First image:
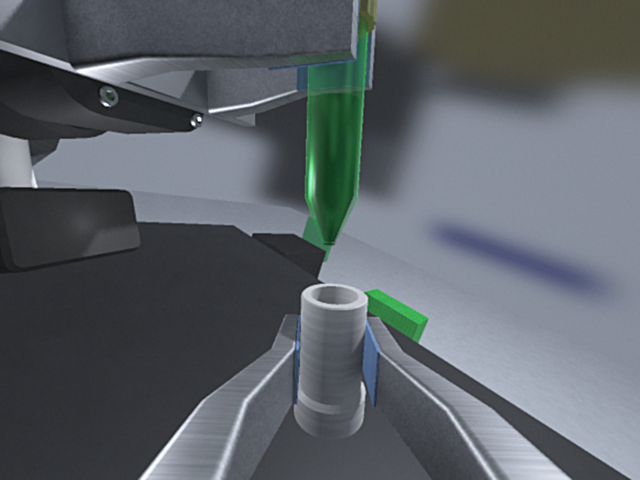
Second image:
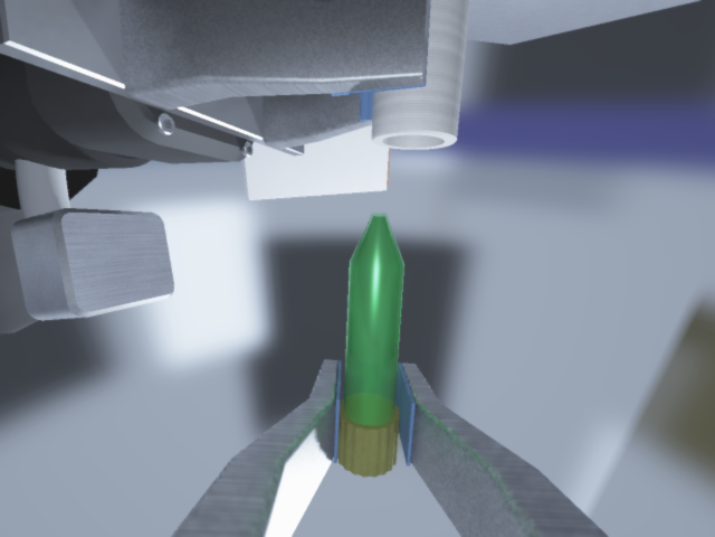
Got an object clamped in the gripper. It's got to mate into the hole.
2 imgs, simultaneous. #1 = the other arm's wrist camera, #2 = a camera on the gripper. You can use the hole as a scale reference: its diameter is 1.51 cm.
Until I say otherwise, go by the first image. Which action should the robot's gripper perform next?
Shift the object 2.3 mm right and 6.8 mm away from the camera. Then push it straight in.
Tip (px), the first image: (329, 244)
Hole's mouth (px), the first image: (334, 294)
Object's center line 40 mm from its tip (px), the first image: (336, 89)
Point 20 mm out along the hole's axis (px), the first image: (337, 231)
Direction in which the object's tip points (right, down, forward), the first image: [-0.03, 0.98, 0.20]
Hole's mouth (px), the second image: (412, 141)
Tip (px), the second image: (379, 213)
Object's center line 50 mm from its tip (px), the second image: (369, 395)
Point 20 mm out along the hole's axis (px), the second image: (406, 224)
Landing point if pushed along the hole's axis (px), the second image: (383, 140)
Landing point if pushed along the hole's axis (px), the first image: (326, 303)
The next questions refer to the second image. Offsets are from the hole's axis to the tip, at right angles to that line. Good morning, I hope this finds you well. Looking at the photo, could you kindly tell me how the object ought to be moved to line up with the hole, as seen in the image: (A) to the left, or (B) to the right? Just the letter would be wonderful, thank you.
B
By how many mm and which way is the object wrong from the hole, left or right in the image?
7.1 mm left
